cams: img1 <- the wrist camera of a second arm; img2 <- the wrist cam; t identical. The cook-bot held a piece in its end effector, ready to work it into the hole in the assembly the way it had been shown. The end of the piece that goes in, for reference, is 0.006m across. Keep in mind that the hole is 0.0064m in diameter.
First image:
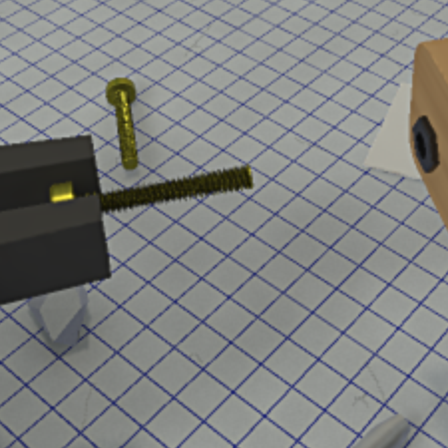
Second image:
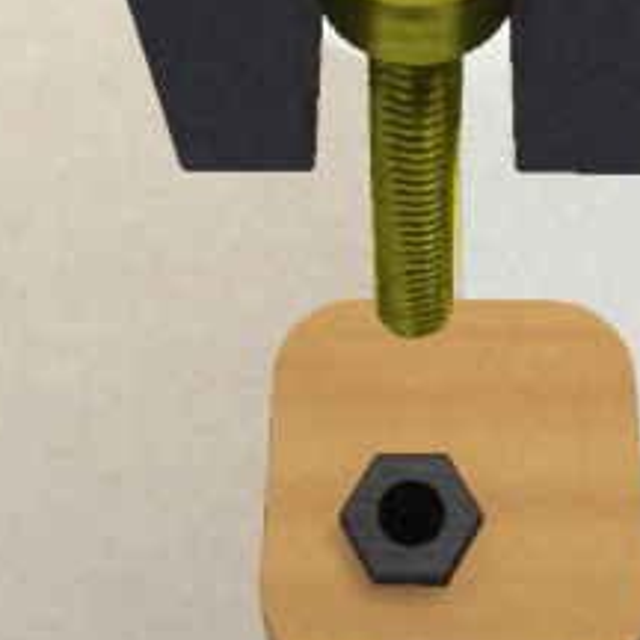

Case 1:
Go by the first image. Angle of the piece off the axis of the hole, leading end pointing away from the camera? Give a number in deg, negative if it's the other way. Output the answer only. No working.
0

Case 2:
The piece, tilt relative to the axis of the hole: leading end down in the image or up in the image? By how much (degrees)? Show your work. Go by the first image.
Leading end at (251, 176)
30 mm back along its center line: (114, 200)
If it were straight, that would be at (114, 200)
The difference has a component of 0.0 px up in the image
At about 4.67 px/mm, that's 0.0 / 4.67 = 0.0 mm
Its back end leans asin(0.0 / 30) = 0° that way
Answer: 0 degrees
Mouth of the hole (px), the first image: (421, 145)
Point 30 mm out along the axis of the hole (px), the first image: (294, 168)
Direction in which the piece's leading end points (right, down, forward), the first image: [0.97, -0.15, 0.20]
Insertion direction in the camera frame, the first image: [0.97, -0.15, 0.21]
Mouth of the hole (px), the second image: (411, 513)
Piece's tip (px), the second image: (414, 305)
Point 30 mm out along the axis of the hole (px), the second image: (413, 366)
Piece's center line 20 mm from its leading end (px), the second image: (415, 159)
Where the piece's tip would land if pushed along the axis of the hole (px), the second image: (411, 513)
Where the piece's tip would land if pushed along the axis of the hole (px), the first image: (421, 145)
